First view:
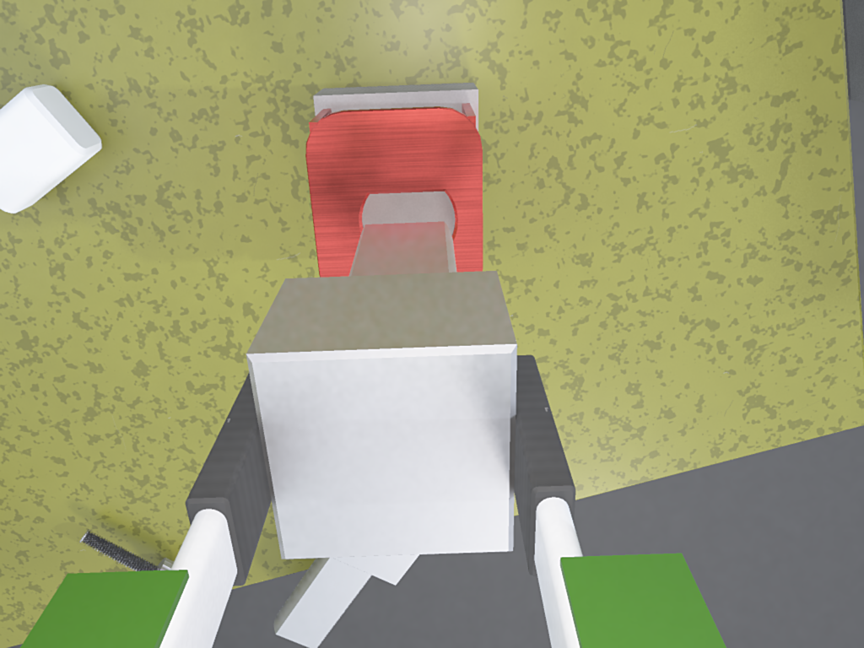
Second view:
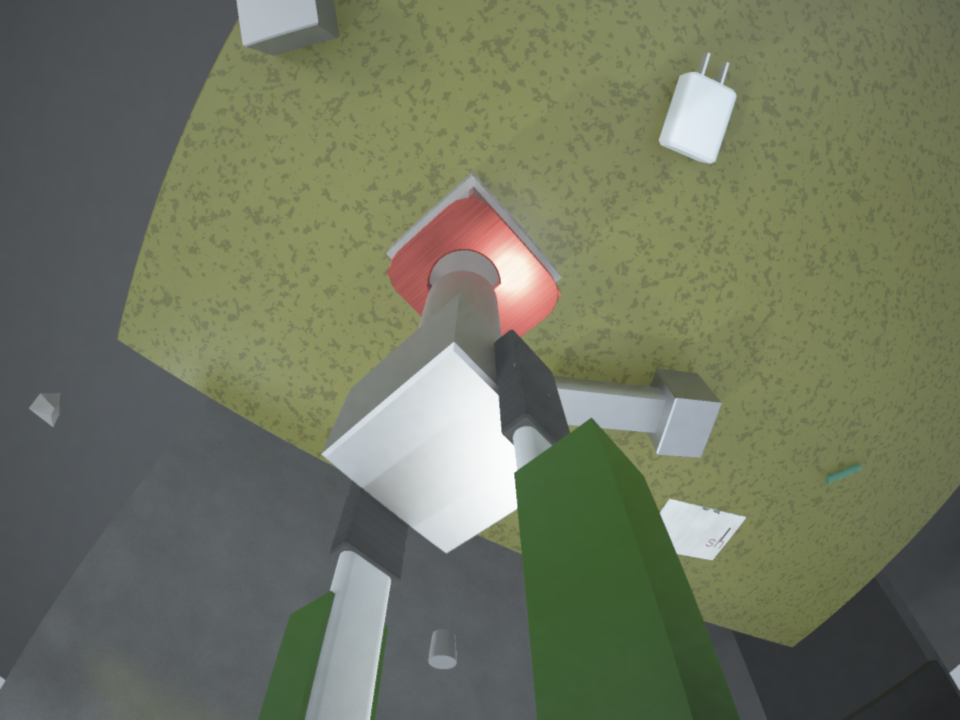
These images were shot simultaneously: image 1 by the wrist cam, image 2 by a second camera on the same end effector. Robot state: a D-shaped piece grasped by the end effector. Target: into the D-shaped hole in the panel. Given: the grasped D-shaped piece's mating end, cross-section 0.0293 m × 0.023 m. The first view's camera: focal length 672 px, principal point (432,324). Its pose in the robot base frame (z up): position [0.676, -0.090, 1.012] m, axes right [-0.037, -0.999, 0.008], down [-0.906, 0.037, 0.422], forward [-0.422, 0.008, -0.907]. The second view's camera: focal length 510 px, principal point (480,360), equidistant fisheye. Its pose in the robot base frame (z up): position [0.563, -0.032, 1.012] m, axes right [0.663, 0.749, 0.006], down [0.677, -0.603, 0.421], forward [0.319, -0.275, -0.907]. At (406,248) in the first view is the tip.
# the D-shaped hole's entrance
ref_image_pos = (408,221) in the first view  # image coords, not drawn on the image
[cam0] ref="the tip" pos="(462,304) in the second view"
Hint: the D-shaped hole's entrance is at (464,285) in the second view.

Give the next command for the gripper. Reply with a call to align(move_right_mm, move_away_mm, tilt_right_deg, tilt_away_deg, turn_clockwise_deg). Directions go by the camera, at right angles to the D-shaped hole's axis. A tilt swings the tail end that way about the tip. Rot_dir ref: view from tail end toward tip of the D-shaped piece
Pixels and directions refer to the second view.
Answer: align(0.1, 0.1, 0, 0, 0)
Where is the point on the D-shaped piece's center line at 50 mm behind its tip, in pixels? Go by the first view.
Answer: (401,314)
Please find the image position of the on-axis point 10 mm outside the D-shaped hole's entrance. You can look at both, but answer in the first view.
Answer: (407,230)
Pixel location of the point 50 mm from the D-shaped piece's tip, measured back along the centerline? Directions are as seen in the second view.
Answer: (458,354)
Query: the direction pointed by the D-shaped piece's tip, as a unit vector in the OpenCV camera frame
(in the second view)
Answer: [0.00, -0.42, 0.91]
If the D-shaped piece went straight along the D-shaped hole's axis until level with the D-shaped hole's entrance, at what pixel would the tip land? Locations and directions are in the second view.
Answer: (464,284)
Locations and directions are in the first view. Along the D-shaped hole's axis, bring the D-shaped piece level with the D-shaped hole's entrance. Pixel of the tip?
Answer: (408,222)
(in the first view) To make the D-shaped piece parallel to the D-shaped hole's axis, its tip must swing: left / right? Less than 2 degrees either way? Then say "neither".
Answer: neither
